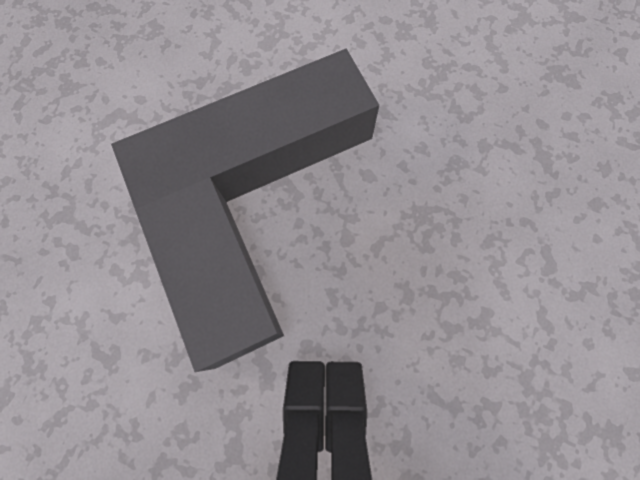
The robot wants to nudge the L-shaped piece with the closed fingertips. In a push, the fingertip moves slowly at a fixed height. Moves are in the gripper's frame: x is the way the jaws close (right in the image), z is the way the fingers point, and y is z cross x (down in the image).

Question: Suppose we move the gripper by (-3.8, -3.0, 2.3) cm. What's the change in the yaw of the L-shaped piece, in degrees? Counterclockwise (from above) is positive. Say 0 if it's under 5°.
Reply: -31
